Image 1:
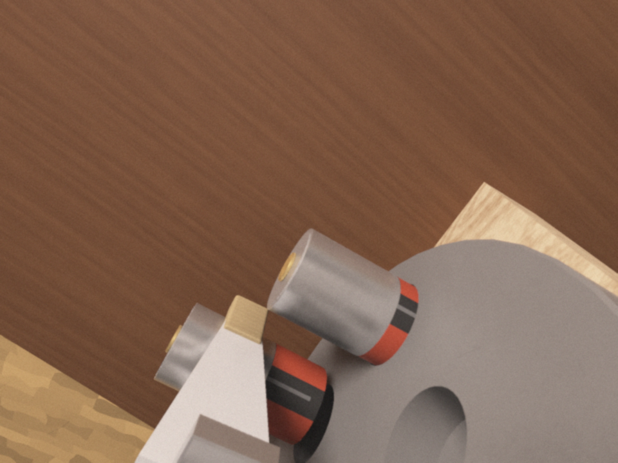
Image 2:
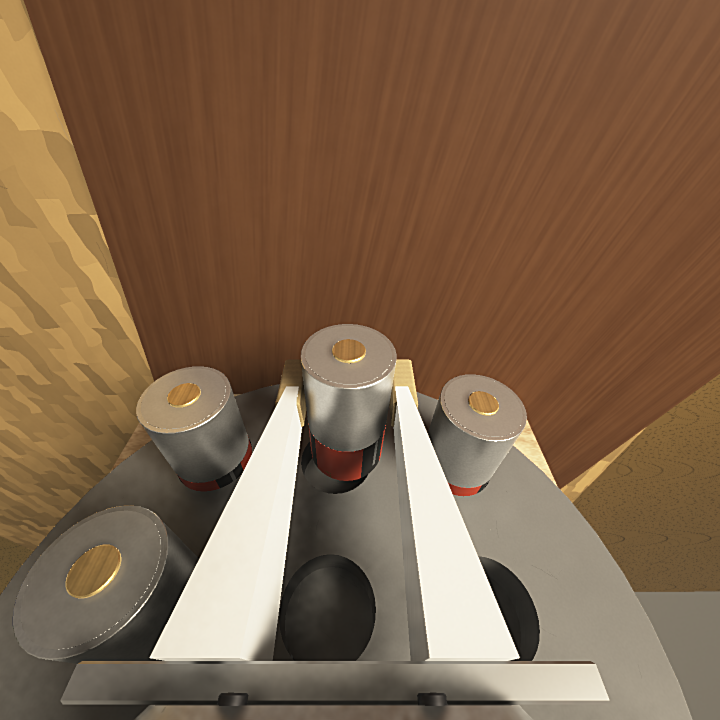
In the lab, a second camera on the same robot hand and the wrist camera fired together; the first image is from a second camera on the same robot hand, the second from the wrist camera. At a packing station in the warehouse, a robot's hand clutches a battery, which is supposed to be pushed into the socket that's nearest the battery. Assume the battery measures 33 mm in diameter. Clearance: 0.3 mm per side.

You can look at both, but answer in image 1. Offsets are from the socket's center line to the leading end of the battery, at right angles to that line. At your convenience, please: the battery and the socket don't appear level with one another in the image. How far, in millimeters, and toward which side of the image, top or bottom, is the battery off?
Toward the top, 5.3 mm

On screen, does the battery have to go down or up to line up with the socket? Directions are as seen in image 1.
Down
